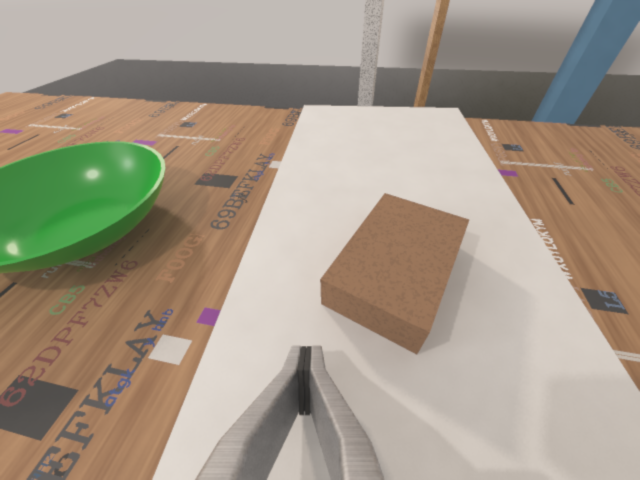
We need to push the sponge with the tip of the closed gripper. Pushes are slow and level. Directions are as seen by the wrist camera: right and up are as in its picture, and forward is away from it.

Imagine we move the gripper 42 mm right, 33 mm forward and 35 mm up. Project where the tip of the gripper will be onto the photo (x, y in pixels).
(375, 287)

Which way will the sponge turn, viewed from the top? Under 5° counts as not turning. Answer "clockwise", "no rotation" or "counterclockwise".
no rotation

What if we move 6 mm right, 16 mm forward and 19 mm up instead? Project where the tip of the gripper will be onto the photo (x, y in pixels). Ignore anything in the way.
(317, 319)

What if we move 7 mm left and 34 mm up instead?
(293, 299)

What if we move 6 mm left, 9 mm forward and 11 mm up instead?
(296, 338)
